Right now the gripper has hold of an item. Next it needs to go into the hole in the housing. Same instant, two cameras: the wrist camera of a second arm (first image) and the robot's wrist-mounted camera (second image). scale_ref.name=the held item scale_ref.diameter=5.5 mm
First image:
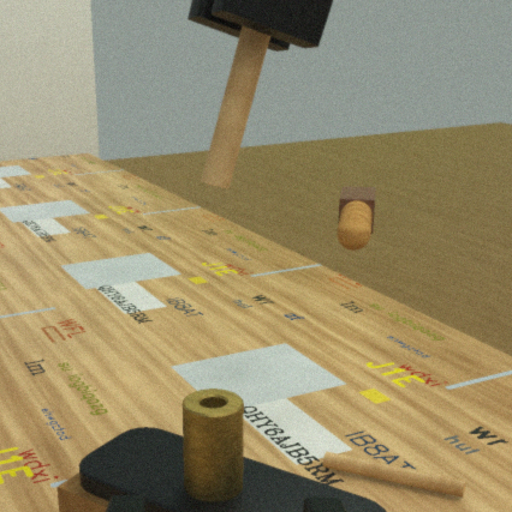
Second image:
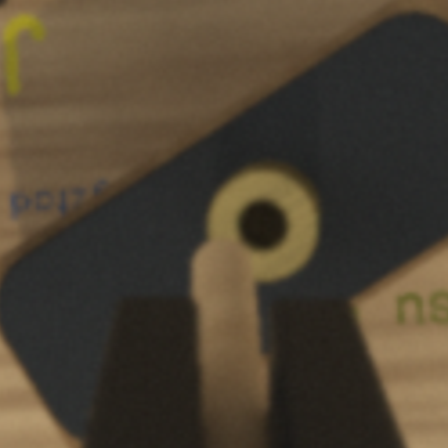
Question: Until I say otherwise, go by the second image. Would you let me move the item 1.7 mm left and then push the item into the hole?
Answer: Not yet. That move goes the wrong way. Tilt the item's tail end 5 degrees left and 19 degrees up in the image, pivoting on its tip. Shift the item 1.7 mm right. Then slide it straight in.

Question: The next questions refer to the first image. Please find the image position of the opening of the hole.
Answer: [212, 401]

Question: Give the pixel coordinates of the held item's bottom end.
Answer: [214, 185]

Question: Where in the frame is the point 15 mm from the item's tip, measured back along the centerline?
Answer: [235, 107]

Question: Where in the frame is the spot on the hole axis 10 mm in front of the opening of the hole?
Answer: [212, 358]

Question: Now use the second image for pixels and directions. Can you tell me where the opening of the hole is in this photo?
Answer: [262, 225]

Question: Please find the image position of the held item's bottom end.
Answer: [222, 265]

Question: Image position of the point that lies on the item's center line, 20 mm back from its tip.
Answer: [229, 369]

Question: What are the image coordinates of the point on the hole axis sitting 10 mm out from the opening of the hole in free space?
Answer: [258, 232]

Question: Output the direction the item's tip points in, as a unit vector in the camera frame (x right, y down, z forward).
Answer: [0.00, -0.28, 0.96]

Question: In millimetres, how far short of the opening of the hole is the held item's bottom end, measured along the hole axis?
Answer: 46.9 mm

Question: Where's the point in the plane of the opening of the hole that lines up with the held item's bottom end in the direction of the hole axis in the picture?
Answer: [248, 224]

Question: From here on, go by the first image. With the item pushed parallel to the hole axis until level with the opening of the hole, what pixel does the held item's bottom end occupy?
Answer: [215, 404]
